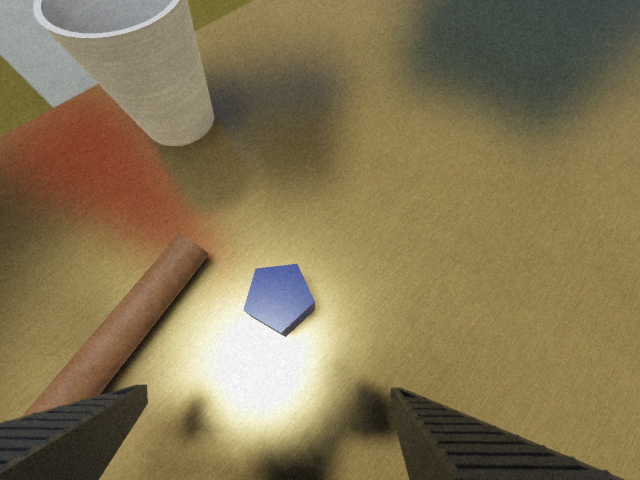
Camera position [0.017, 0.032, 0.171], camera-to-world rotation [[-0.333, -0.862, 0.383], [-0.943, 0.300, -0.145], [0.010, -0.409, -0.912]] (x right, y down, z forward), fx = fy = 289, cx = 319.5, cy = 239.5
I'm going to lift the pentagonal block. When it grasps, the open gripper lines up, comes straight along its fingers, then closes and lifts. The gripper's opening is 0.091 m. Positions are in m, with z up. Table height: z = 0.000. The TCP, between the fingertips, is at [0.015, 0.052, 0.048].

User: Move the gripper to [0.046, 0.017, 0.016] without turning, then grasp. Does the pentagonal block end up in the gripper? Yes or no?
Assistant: Yes

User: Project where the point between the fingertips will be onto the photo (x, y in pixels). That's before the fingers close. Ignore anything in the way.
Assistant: [325, 302]
